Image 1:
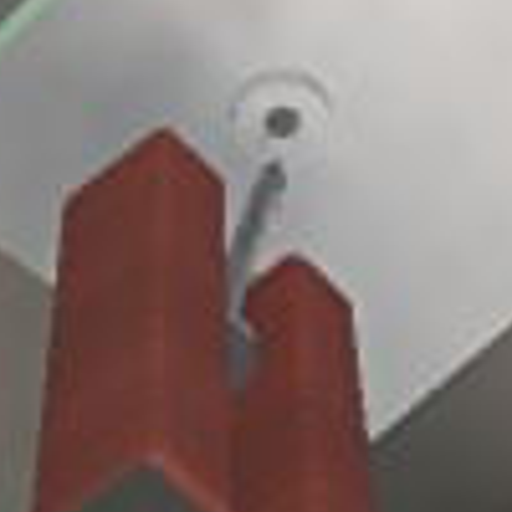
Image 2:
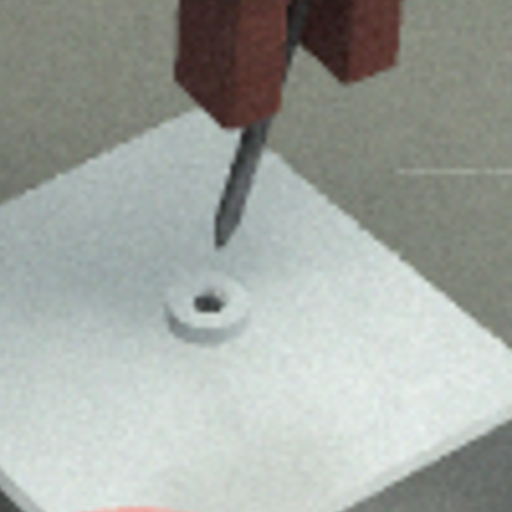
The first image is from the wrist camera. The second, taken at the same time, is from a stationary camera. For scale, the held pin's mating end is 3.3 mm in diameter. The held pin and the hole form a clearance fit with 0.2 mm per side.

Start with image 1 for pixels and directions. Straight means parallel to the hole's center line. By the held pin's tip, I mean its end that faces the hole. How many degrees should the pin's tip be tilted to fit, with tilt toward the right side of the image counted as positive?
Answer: -9°

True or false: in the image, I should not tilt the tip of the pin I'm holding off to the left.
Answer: False

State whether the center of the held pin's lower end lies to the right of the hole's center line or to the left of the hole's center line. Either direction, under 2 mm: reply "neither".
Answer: neither

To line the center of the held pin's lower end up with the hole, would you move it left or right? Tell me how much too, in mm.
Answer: right, 0.8 mm

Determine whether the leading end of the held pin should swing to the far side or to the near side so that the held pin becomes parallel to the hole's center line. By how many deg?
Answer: near side, 11°

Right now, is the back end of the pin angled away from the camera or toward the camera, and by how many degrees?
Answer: Toward the camera, 11 degrees

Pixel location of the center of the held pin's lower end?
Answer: (277, 161)

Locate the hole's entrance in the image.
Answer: (282, 126)

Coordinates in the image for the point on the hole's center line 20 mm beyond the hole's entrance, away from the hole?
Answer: (291, 236)

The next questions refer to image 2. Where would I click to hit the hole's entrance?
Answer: (207, 299)

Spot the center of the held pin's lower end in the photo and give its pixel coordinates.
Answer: (218, 250)

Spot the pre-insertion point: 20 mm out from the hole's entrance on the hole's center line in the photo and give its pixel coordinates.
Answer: (214, 184)

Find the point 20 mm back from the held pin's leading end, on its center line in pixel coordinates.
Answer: (258, 122)

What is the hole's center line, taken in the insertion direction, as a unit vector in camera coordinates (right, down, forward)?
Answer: [0.05, 0.72, 0.69]

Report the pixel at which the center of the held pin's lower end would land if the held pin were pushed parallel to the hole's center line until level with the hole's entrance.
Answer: (215, 296)

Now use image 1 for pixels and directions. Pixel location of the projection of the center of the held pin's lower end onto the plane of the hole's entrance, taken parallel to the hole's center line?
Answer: (274, 119)

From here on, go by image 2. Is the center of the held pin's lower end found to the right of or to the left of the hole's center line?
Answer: right
